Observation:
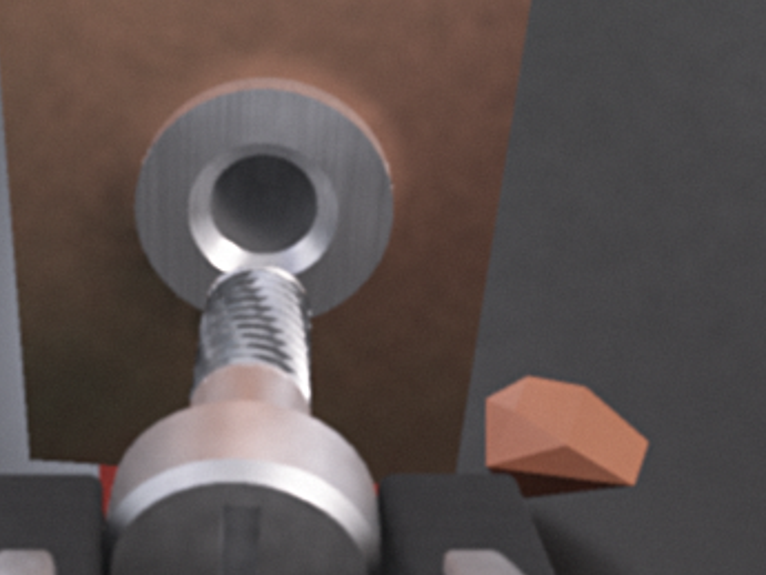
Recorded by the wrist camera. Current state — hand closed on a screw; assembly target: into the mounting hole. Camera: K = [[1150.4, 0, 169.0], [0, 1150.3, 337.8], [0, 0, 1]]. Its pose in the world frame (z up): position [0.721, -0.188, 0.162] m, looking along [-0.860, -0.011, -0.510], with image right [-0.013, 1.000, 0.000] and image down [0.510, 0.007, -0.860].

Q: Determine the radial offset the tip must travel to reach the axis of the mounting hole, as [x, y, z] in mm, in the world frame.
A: [0.0, -0.1, 5.3]
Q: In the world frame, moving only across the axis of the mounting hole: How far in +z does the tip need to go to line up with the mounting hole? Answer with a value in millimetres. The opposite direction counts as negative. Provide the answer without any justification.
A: 5
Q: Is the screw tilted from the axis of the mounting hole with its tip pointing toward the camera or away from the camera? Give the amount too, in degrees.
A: Toward, 1°
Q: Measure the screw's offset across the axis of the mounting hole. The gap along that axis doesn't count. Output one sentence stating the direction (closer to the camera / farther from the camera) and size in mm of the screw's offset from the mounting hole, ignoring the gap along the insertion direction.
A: The screw is 5 mm farther from the camera.
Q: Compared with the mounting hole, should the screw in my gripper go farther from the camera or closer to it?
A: It should go closer to the camera.
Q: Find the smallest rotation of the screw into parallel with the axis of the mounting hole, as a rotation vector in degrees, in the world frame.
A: [0, -1, -1]
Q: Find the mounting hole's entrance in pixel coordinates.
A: (262,213)
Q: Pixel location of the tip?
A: (256,308)
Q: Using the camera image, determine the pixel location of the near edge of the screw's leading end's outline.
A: (261,262)
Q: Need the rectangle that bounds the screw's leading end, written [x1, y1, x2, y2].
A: [206, 262, 308, 351]
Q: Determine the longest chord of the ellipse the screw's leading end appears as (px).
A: 103 px
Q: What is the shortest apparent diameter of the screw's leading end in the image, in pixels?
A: 88 px
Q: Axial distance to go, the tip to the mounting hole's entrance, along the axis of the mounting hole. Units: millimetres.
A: 9 mm
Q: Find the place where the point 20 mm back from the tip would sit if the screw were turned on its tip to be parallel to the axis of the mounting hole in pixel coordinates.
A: (244,431)
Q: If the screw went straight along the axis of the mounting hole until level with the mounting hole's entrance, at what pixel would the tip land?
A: (261,262)
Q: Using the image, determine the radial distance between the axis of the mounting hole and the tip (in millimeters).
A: 5 mm
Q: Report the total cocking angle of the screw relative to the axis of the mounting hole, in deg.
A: 1°
